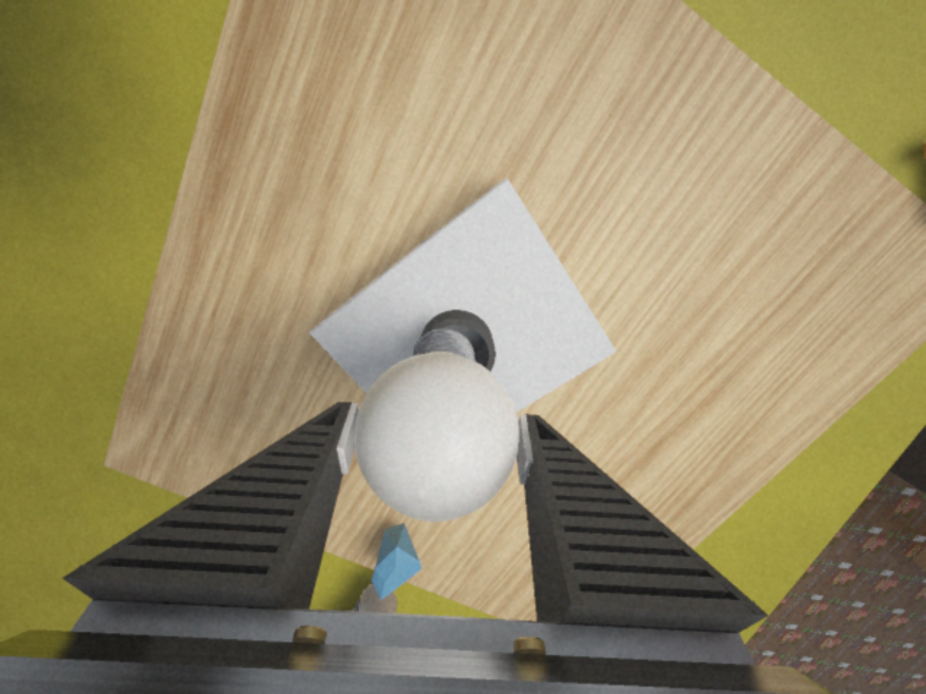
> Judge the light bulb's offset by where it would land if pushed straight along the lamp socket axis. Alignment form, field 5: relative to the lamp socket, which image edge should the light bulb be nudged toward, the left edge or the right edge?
Right edge

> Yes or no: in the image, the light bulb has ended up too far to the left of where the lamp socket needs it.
Yes
